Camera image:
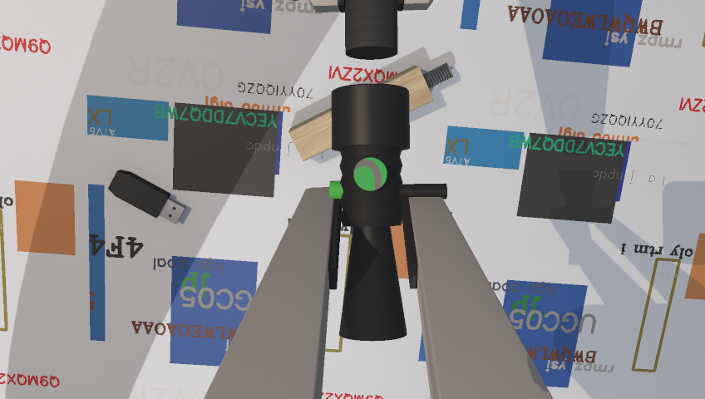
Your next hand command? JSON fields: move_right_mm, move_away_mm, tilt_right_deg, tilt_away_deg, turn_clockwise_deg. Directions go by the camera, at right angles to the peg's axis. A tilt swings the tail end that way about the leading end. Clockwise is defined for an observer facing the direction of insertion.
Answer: {"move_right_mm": 0.4, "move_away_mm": 0.0, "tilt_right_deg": 0, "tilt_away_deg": 0, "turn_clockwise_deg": 0}
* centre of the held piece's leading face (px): (370, 91)
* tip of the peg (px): (371, 53)
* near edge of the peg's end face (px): (371, 46)
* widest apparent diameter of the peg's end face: 52 px
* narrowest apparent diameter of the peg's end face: 14 px
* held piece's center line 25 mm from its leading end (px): (371, 209)
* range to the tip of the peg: 13.3 cm
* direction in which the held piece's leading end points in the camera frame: [-0.01, -1.00, 0.03]
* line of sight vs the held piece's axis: 78.7°
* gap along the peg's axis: 0.81 cm
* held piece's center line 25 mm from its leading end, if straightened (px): (371, 209)
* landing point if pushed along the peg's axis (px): (369, 53)
